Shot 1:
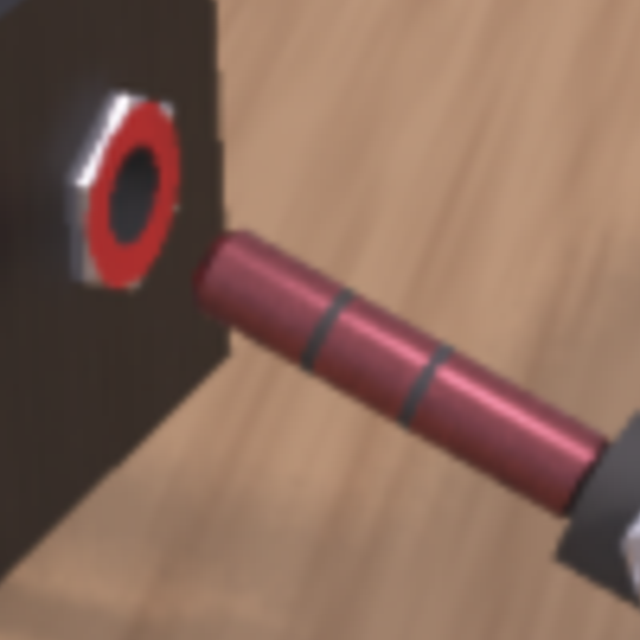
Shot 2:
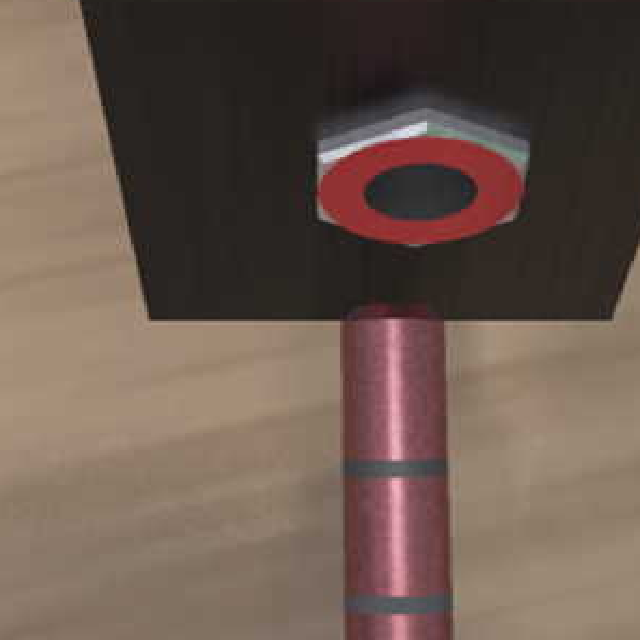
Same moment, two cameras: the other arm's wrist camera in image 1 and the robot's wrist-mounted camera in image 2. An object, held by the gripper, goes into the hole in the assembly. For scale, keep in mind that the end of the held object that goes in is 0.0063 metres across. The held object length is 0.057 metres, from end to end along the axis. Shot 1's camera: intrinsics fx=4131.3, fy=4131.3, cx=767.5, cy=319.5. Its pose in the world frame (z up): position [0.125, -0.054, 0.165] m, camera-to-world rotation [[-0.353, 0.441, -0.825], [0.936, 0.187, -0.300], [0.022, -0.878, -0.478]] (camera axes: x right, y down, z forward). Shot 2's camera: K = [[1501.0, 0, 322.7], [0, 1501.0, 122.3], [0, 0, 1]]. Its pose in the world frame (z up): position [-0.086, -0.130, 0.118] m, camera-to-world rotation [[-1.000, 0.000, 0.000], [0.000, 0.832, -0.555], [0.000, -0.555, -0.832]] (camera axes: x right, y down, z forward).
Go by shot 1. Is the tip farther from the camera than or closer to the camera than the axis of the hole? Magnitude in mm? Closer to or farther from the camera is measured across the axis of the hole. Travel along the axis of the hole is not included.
0 mm

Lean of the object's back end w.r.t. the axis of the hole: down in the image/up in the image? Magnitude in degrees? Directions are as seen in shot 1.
18° down

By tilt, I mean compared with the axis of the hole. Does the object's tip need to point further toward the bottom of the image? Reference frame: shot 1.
Yes

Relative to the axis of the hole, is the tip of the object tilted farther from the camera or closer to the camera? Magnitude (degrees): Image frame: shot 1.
12° closer
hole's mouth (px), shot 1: (133, 195)
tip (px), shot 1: (208, 262)
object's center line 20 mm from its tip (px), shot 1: (467, 410)
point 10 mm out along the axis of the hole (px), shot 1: (267, 221)
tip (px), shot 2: (392, 307)
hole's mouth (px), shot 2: (420, 192)
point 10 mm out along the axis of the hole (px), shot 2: (426, 340)
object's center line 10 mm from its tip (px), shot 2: (395, 476)
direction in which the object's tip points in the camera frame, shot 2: [-0.01, -0.98, 0.21]
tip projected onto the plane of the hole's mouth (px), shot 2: (389, 216)
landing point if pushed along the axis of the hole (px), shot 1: (123, 244)
